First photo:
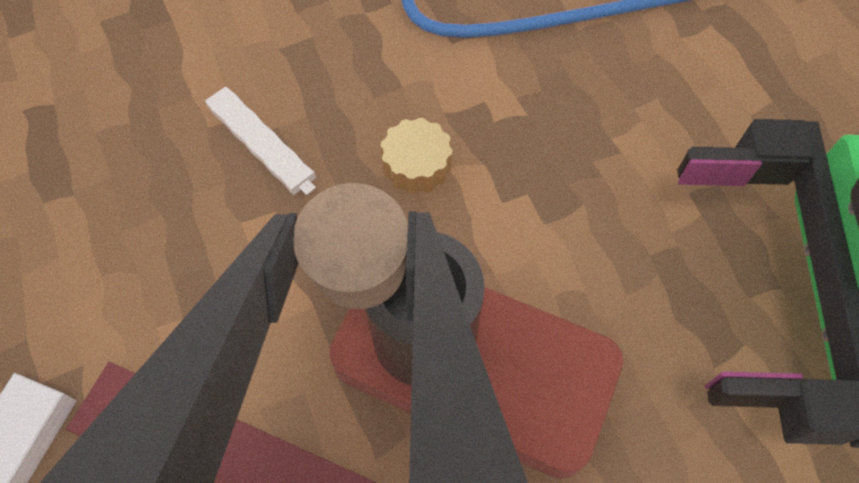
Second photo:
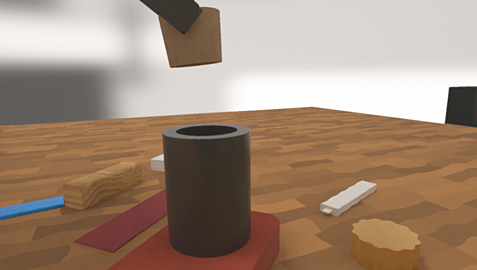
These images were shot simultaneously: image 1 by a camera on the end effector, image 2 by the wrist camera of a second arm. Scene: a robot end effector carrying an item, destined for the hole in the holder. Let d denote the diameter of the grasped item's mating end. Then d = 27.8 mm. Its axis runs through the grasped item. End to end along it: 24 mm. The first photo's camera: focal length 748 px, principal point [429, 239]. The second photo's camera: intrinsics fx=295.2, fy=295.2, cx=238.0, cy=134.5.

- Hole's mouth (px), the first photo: [422, 285]
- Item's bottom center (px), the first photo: [359, 264]
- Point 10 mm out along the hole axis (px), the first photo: [422, 273]
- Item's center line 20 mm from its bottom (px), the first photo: [352, 240]
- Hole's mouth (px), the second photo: [206, 130]
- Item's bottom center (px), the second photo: [196, 64]
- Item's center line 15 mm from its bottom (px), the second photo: [191, 33]
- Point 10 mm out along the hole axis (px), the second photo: [206, 108]
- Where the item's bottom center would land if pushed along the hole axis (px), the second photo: [198, 124]
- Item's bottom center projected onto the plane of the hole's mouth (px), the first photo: [367, 302]
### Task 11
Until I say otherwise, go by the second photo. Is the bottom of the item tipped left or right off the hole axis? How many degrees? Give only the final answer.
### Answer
Right, 6 degrees
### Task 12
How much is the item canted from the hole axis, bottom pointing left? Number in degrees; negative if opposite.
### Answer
-6
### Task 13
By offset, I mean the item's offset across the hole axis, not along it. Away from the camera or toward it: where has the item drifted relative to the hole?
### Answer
Away from it
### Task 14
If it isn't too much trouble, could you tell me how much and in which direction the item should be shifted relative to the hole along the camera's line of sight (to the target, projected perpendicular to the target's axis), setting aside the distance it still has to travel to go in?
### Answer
18.1 mm toward the camera
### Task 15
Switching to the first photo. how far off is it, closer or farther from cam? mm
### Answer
closer, 3.3 mm
